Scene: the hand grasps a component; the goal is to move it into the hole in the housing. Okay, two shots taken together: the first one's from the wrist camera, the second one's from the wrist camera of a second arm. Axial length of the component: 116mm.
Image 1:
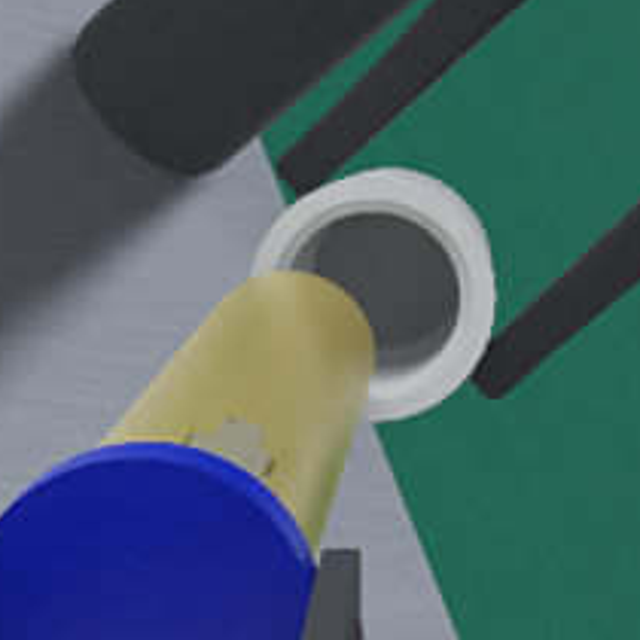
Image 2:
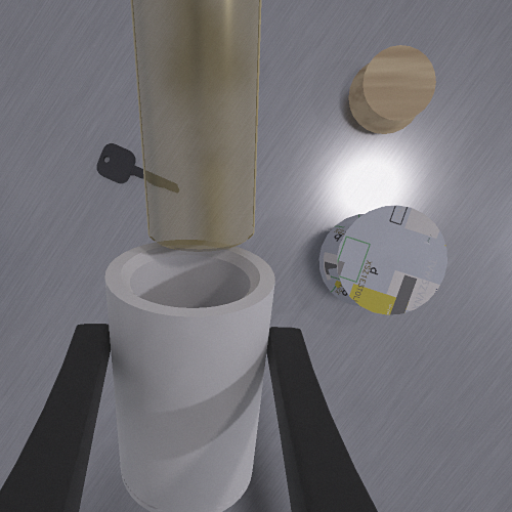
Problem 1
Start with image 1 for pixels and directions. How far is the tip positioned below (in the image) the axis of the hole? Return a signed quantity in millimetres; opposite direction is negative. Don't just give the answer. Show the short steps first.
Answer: Tip at (289, 354), hole at (372, 299)
Gap along the axis ≈ 2.9 mm
Pushed straight in, it lands at (291, 352)
Its miss has a component of 51.6 px toward the bottom of the picture
Scale that way ≈ 7.18 px/mm
Offset = 51.6 / 7.18 = 7.2 mm
Answer: 7.2
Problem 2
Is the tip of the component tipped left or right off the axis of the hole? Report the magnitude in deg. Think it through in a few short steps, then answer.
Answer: Tip at (289, 354)
50 mm back along its center line: (242, 438)
If it were straight, that would be at (246, 405)
The difference has a component of 4.8 px left
At about 9.04 px/mm, that's 4.8 / 9.04 = 0.5 mm
Its rear end leans asin(0.5 / 50) = 1° that way, so its tip points right
Answer: right, 1 degree
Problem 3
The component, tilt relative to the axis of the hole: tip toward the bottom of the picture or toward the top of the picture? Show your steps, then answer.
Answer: Tip at (289, 354)
50 mm back along its center line: (242, 438)
If it were straight, that would be at (246, 405)
The difference has a component of 33.9 px toward the bottom of the picture
At about 8.85 px/mm, that's 33.9 / 8.85 = 3.8 mm
Its rear end leans asin(3.8 / 50) = 4° that way, so its tip points toward the top of the picture
Answer: up
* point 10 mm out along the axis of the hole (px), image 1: (367, 306)
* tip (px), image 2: (201, 234)
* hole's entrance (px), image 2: (190, 272)
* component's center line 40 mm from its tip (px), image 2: (196, 27)
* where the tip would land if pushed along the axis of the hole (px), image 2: (201, 246)
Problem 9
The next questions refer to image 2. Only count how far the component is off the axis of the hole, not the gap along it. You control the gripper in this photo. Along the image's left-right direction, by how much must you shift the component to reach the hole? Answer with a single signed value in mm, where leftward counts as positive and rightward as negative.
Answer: +2.1 mm
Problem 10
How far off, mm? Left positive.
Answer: -2.1 mm
